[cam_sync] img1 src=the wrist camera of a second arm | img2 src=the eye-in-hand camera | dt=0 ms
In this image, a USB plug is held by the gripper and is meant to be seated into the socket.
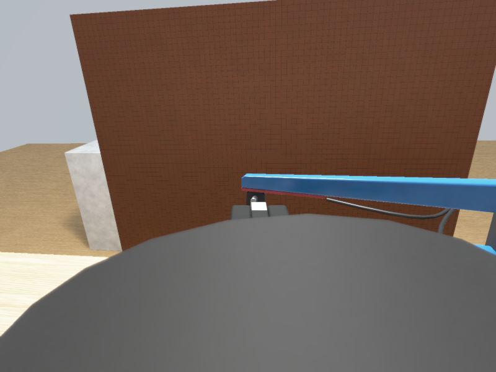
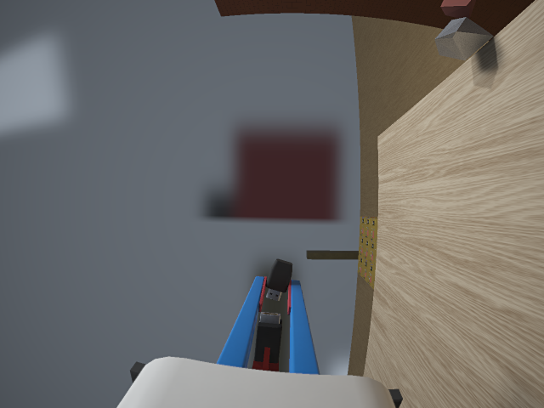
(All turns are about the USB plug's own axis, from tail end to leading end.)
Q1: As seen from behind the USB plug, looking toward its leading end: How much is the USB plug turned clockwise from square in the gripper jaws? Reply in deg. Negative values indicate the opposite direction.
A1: -1
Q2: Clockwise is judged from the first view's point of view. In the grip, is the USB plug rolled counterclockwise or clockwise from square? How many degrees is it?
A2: Clockwise, 1°
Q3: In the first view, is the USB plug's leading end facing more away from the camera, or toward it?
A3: Toward
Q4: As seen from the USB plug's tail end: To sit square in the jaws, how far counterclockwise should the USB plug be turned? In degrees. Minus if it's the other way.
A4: -1
